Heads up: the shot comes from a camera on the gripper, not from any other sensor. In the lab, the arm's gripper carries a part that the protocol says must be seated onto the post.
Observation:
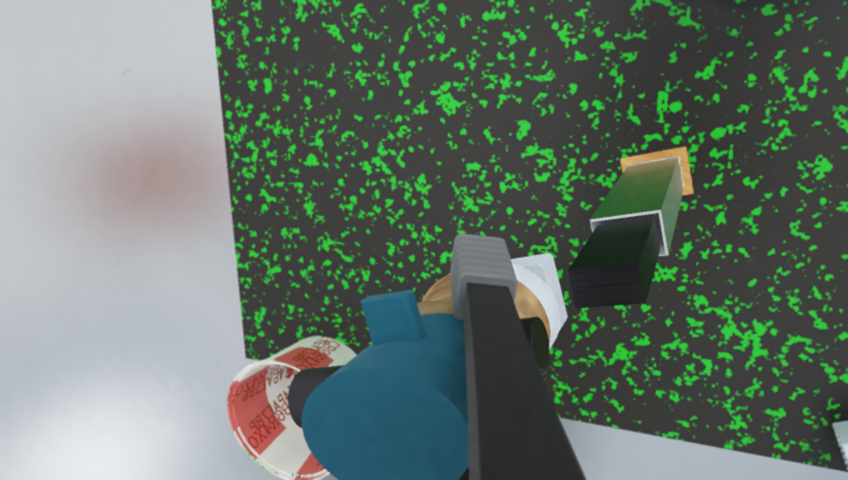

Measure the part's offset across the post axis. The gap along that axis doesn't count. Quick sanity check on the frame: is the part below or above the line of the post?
Below
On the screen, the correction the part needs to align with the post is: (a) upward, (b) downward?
(a) upward
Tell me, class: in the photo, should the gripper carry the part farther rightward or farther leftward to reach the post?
It should carry it farther rightward.
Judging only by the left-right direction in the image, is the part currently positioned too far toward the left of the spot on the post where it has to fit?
Yes
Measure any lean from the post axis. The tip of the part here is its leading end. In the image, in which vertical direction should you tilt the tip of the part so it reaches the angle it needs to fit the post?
Up
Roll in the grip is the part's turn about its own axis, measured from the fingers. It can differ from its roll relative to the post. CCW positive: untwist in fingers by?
-25°
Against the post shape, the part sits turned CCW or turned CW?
CCW
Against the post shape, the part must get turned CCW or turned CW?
CW
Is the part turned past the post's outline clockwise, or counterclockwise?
counterclockwise
